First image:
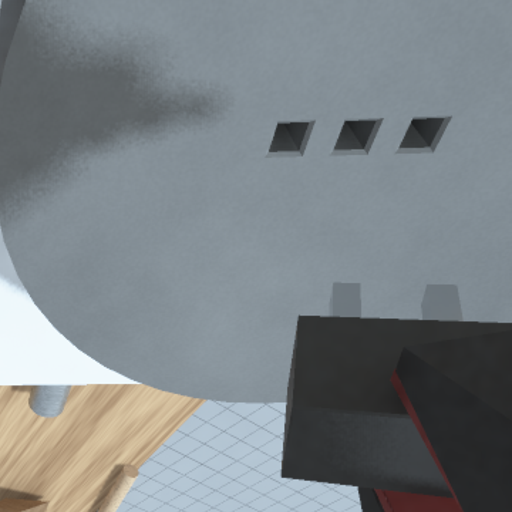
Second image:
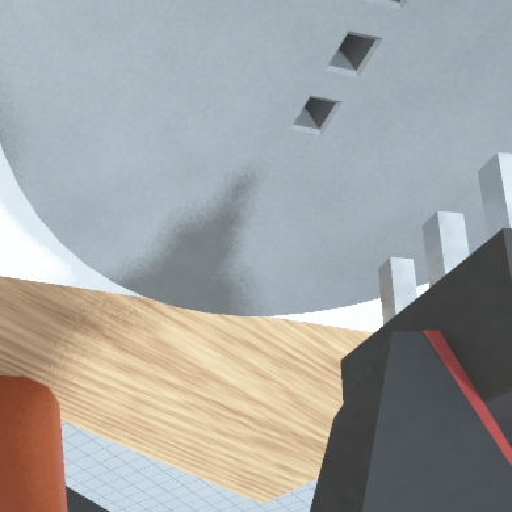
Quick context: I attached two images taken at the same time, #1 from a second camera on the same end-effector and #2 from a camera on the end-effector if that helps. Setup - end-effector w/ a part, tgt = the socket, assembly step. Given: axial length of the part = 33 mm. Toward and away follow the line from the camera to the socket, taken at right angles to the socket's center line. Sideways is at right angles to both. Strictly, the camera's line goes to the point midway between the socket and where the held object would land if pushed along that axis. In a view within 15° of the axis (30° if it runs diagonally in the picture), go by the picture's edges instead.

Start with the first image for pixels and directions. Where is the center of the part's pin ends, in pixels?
(438, 295)
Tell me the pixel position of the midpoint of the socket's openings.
(355, 137)
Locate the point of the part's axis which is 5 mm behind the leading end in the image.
(441, 315)
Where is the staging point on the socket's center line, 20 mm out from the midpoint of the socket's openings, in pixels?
(395, 198)
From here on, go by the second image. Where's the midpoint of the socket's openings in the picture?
(353, 54)
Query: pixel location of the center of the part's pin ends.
(442, 219)
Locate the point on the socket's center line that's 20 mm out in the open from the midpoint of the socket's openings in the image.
(393, 111)
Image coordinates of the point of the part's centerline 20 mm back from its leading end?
(458, 344)
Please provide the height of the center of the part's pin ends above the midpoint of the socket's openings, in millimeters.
45 mm
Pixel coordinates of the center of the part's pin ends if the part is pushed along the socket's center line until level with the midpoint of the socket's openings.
(342, 70)
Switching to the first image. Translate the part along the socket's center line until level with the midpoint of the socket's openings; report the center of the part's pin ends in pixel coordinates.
(339, 137)
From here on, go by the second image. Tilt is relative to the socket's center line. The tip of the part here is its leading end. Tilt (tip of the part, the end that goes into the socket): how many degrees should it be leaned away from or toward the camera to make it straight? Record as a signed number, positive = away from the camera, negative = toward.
7°
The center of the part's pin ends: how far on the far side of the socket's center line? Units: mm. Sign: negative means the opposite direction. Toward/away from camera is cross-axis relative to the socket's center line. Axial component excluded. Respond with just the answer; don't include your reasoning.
1
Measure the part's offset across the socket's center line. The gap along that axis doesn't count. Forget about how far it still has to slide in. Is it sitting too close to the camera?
No
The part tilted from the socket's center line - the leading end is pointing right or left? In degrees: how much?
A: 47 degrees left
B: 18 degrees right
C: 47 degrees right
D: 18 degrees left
B
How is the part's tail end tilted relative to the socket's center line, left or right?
left
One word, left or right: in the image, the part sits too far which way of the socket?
left
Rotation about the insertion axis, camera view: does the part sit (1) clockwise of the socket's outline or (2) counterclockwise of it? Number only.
2
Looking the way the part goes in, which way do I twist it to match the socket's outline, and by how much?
Clockwise, 11°
